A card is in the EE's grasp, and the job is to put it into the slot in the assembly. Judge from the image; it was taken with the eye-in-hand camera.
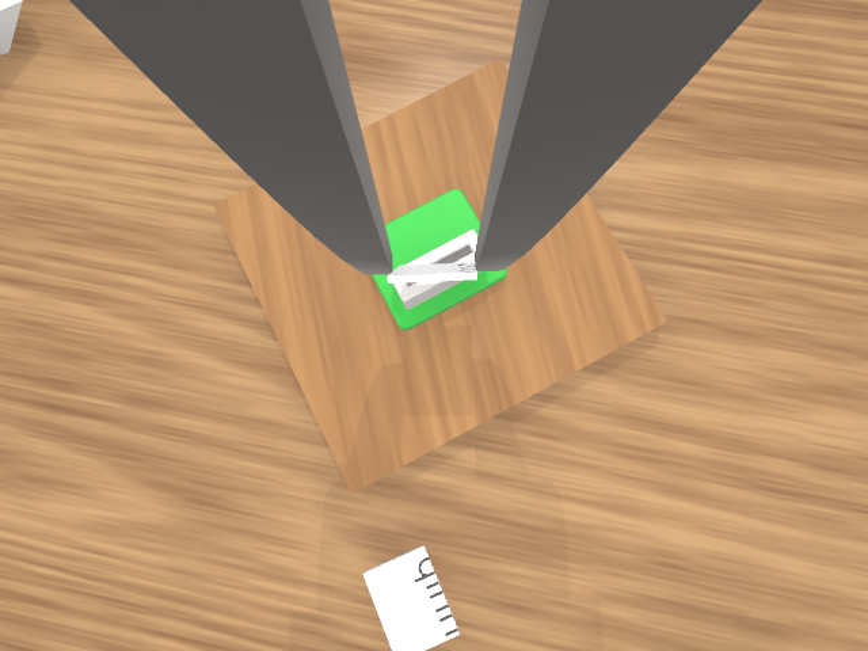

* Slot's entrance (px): (438,264)
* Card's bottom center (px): (436,267)
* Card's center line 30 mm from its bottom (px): (432,277)
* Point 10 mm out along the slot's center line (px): (437,255)
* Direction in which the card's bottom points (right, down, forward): [0.04, -0.20, 0.98]
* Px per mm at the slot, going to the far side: 2.8
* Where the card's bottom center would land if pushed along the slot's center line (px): (437,273)
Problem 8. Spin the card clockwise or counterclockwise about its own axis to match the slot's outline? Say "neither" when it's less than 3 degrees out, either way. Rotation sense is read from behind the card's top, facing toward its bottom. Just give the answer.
Counterclockwise
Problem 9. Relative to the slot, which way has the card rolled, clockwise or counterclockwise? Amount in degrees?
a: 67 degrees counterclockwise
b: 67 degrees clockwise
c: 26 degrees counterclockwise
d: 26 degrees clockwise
d
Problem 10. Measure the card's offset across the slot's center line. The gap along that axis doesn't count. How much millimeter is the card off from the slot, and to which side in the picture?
0.8 mm to the left
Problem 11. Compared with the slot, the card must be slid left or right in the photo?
Right
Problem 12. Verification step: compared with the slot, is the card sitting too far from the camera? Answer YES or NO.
NO
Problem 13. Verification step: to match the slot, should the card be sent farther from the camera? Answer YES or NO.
YES
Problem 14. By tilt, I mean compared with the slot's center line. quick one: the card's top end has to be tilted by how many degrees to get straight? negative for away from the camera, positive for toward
-21°
